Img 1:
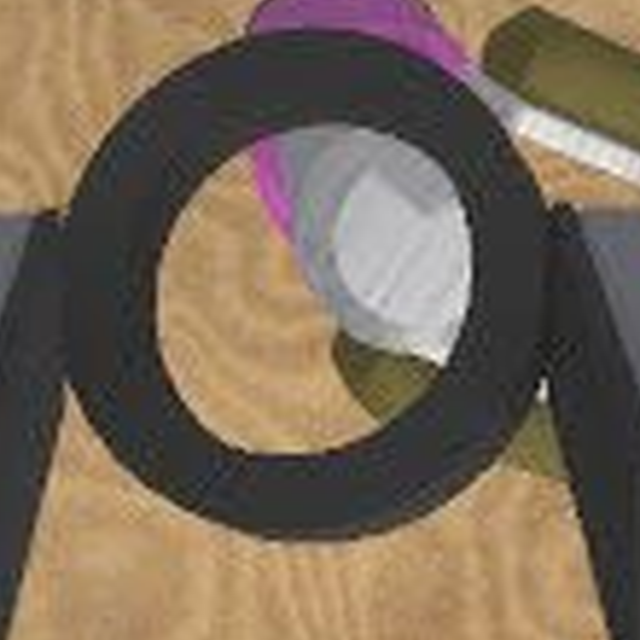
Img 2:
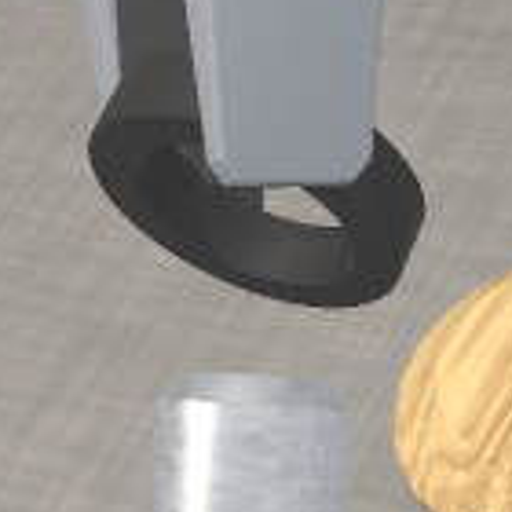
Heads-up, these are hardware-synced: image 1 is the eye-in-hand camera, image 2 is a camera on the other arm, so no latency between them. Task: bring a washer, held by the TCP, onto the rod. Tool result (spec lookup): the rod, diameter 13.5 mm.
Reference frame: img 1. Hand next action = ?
Tilt the washer's rear end 17 degrees to the right and 24 degrees toward the bottom of the picture, pivoting on its leading end. Move the washer 6 mm to the right. Then push it straight on.
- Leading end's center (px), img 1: (321, 293)
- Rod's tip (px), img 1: (421, 239)
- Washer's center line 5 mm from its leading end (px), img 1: (296, 271)
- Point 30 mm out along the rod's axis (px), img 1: (488, 387)
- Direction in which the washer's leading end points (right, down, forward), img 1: [0.23, 0.38, 0.90]
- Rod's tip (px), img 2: (257, 375)
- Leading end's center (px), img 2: (243, 217)
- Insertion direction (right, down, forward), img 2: [-0.06, 1.00, 0.03]
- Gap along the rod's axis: 11 mm
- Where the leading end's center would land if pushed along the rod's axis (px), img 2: (234, 374)
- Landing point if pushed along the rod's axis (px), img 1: (309, 244)
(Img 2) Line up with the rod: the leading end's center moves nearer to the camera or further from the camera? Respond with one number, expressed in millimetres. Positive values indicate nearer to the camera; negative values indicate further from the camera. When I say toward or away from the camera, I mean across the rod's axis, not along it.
6
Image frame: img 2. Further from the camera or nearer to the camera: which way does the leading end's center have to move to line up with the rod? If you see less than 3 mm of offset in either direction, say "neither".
Nearer
